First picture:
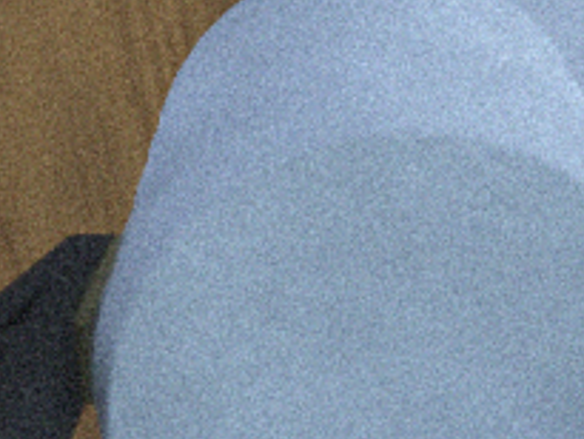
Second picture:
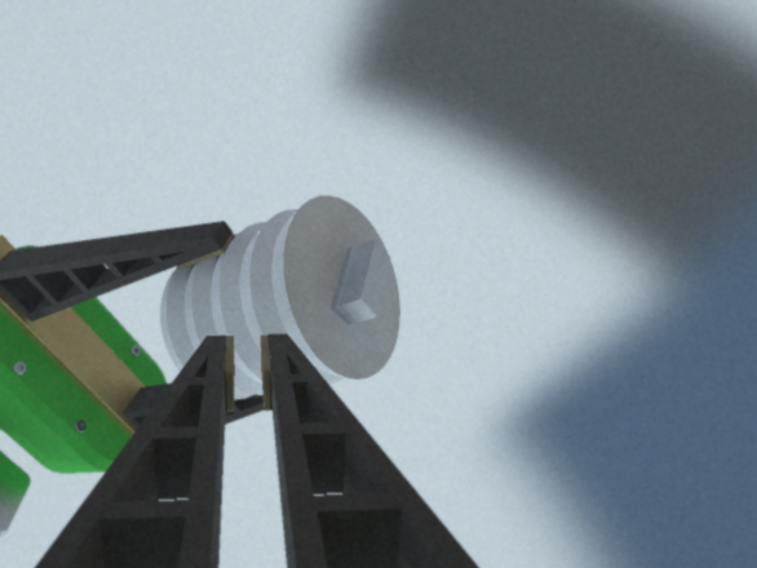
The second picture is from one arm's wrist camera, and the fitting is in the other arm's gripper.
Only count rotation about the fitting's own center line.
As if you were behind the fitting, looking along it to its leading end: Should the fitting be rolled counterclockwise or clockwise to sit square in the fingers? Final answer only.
Counterclockwise

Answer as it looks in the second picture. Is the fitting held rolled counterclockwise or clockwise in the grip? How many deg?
Counterclockwise, 11.5°

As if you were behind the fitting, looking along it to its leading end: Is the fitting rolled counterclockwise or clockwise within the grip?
Clockwise
